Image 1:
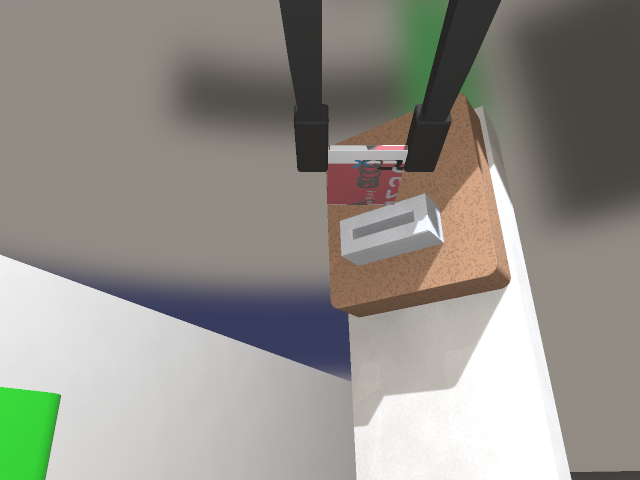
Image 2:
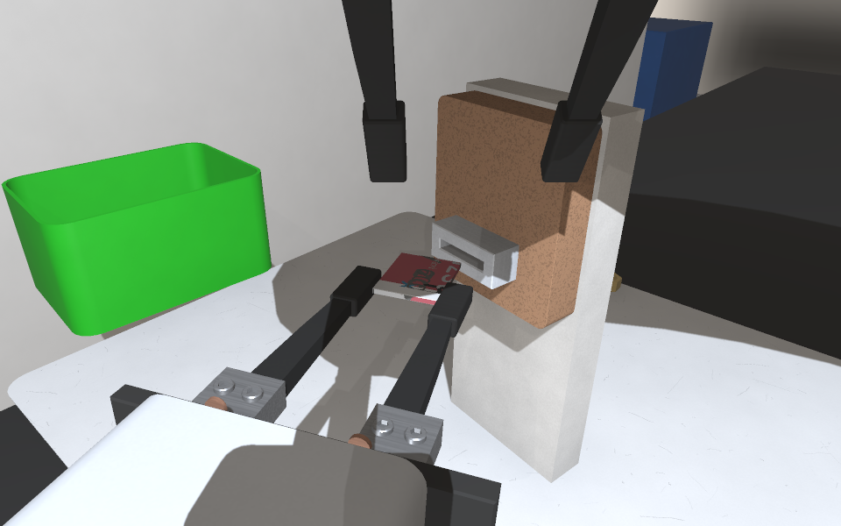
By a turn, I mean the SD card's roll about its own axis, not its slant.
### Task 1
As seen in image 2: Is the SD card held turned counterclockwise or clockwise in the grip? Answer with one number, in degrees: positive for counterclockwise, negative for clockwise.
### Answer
0
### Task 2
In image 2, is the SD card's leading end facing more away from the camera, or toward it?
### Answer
Away
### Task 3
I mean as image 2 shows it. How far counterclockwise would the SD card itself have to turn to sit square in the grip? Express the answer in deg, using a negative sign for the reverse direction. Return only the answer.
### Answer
0
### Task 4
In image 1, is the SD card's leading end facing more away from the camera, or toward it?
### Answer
Away
